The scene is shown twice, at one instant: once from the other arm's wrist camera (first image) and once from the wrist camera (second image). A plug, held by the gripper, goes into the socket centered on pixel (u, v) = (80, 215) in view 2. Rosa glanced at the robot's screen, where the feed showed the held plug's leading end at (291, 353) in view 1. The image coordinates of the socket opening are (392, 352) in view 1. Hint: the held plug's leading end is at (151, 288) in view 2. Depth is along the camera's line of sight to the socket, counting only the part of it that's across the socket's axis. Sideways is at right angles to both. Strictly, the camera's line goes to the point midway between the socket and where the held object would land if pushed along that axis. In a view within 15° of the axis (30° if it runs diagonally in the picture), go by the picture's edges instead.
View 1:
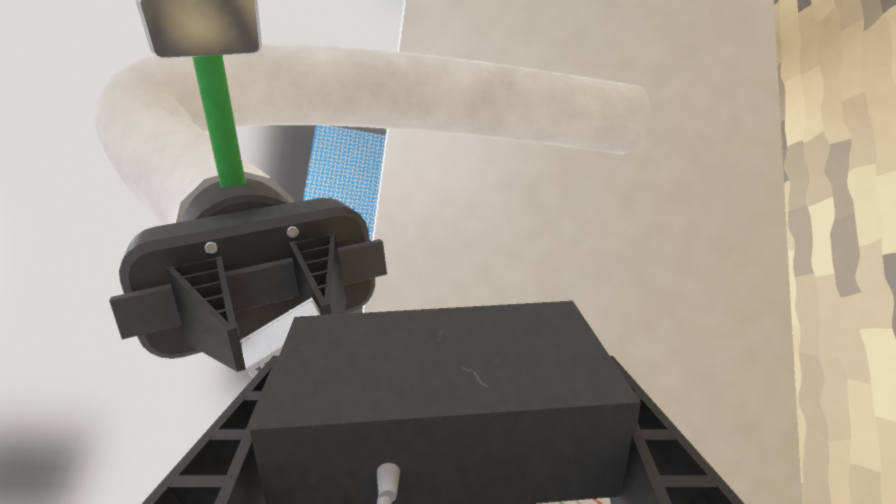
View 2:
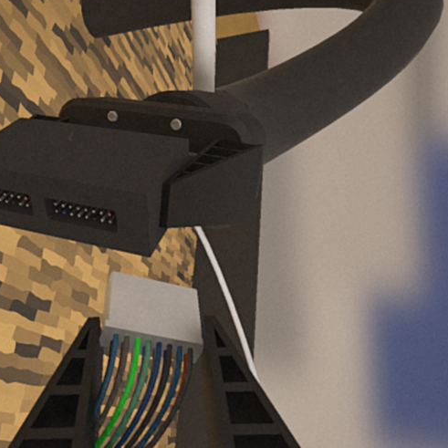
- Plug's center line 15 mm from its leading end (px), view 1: (284, 335)
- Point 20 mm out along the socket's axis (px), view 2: (49, 249)
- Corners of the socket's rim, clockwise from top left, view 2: (43, 197), (115, 211), (117, 233), (47, 219)
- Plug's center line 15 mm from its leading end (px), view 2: (151, 329)
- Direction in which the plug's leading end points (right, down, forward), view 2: [-0.02, -0.63, 0.77]
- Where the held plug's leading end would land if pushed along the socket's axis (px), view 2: (169, 256)
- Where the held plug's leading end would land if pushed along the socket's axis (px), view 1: (280, 387)
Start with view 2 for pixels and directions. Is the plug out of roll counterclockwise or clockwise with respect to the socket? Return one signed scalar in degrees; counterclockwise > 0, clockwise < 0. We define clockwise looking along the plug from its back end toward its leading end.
-21.5
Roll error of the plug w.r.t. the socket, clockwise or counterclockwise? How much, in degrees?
21.5° clockwise
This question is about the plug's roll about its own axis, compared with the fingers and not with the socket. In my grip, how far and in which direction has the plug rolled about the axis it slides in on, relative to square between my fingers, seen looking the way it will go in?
18.9° clockwise
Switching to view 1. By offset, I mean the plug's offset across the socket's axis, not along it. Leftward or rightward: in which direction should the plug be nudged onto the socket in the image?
Rightward
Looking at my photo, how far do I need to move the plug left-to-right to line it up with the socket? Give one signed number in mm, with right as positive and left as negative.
+29 mm
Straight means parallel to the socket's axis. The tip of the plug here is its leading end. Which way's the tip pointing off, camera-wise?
Toward the camera.
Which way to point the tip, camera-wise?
Away from the camera.
